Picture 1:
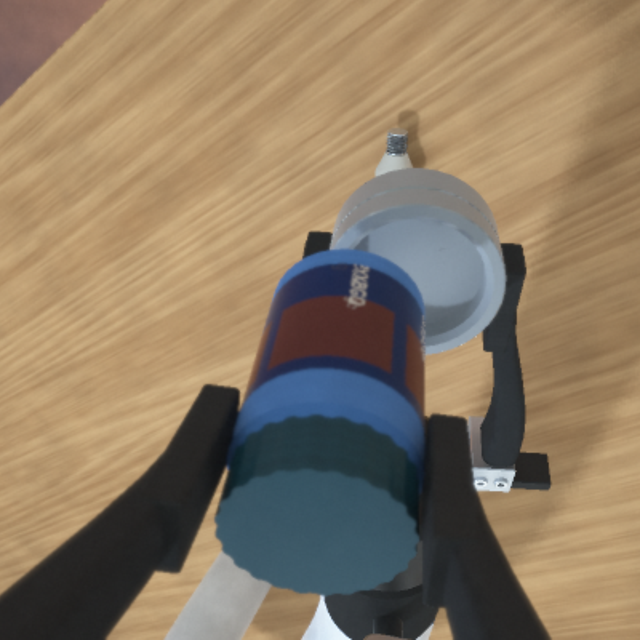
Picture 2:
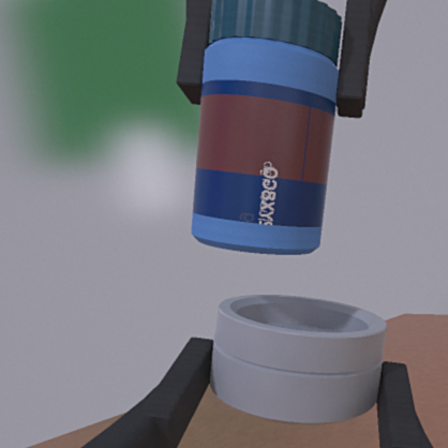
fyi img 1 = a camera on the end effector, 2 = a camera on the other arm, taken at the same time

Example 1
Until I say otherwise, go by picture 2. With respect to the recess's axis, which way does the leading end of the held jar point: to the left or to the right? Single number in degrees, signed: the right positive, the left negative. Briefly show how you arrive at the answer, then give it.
Leading end at (256, 245)
50 mm back along its center line: (273, 72)
If it were straight, that would be at (275, 74)
The difference has a component of 2.3 px to the left
At about 3.53 px/mm, that's 2.3 / 3.53 = 0.7 mm
Its rear end leans asin(0.7 / 50) = 1° that way, so its leading end points to the right
Final answer: 1
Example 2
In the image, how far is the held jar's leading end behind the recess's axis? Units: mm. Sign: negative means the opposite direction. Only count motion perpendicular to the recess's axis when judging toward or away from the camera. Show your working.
Picture 2: leading end at (256, 245), recess at (303, 312)
Picture 1: leading end at (349, 307), recess at (415, 285)
Let g be the gap along the axis, d the offset away from picture 2's camera, and s the offset to the right in picture 2
s ≈ -16.3 mm
In picture 2 it looks 18.3 mm out along the axis: 0.98 g + 0.21 d + 0.01 s = 18.3
In picture 1 it looks 5.7 mm out along the axis: 0.55 g - 0.83 d - 0.03 s = 5.7
Solving: g = 17.7 mm, d = 5.4 mm
Final answer: 5.4
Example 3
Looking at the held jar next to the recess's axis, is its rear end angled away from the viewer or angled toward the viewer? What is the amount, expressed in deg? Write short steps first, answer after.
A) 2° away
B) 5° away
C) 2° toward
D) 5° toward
Leading end at (256, 245)
50 mm back along its center line: (273, 72)
If it were straight, that would be at (275, 74)
The difference has a component of 1.8 px toward the viewer
At about 0.94 px/mm, that's 1.8 / 0.94 = 1.9 mm
Its rear end leans asin(1.9 / 50) = 2° that way, so its leading end points away from the viewer
Final answer: C
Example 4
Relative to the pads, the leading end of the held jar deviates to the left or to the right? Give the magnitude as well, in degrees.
2° left
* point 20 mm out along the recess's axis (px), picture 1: (415, 329)
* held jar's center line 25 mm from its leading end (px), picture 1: (339, 376)
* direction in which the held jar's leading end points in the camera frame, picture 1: [0.04, -0.56, 0.83]
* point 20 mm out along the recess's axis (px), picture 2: (312, 245)
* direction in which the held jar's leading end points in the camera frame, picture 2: [-0.12, 0.98, 0.14]
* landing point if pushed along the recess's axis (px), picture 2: (249, 302)
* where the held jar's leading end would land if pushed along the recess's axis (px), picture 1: (354, 270)
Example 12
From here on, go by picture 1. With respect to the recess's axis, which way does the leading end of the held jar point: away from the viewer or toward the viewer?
toward
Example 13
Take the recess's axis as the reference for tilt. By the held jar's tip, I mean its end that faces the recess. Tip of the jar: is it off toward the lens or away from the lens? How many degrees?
Toward the lens, 2°
